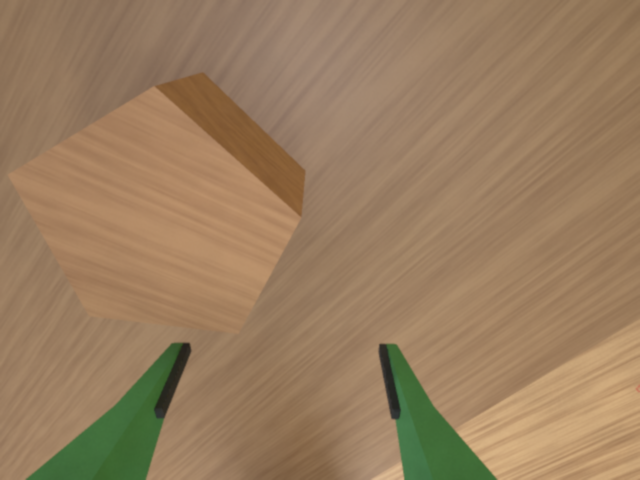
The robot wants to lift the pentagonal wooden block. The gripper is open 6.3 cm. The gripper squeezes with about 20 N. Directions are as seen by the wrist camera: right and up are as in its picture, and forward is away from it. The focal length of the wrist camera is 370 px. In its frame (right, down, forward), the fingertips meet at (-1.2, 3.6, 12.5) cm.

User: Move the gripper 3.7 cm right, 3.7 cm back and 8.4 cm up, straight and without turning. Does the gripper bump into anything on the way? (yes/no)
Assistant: yes

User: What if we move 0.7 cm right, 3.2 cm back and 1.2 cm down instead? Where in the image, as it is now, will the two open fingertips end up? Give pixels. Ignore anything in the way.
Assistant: (177, 430) and (427, 431)

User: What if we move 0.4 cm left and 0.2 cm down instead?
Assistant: (179, 352) and (366, 353)

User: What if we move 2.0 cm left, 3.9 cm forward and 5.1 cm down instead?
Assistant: (177, 436) and (320, 436)

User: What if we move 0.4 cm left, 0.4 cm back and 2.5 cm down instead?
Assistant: (175, 426) and (369, 427)
